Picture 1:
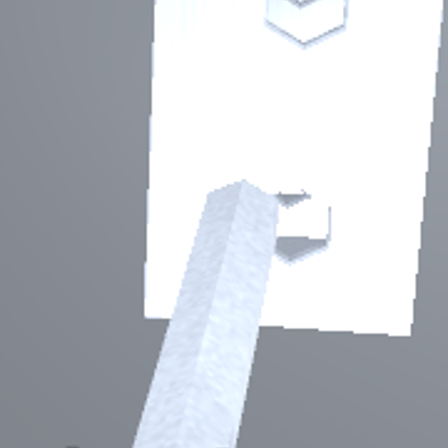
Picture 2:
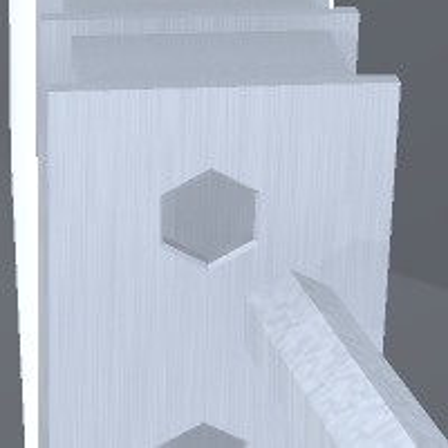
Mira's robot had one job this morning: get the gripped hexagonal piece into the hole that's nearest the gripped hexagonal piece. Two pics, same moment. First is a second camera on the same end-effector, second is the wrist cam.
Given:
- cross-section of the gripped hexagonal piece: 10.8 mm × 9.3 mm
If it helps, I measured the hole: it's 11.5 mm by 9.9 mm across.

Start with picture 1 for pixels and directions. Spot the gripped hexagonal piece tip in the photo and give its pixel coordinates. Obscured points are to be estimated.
x=243, y=210

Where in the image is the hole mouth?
x=291, y=226

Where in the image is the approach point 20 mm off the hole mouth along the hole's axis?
x=294, y=296

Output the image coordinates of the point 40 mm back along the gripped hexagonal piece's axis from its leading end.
x=194, y=411

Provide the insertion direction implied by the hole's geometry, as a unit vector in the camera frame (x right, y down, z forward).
[0.10, -0.31, 0.95]

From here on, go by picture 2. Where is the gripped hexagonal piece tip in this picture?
x=286, y=313

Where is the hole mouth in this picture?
x=210, y=219

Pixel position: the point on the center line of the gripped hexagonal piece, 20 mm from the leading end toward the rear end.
x=351, y=410

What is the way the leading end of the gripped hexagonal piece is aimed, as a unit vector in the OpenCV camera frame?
[-0.18, -0.16, 0.97]

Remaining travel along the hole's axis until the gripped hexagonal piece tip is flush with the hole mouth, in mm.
8.9 mm

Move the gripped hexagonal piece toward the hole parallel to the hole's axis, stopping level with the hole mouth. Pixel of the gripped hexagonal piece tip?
x=270, y=267

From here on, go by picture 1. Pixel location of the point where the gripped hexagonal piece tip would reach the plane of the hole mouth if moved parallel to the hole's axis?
x=244, y=182

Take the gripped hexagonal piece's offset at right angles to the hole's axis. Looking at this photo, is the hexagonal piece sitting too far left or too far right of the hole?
It's sitting too far left.

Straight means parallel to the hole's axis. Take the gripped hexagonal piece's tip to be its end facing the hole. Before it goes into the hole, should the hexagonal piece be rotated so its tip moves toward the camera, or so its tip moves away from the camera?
It should be rotated so its tip moves away from the camera.

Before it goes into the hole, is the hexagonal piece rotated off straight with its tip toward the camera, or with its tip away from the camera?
It's rotated with its tip toward the camera.

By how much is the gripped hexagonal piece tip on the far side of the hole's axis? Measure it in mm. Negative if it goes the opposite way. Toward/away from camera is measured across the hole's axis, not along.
-6.5

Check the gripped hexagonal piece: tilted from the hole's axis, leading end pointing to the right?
yes

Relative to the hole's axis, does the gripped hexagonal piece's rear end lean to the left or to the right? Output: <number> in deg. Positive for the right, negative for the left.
-7

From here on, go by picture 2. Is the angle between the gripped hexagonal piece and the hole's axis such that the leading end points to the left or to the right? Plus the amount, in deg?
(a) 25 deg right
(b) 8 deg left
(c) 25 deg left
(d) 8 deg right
b

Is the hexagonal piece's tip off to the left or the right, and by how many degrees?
The left, 8°
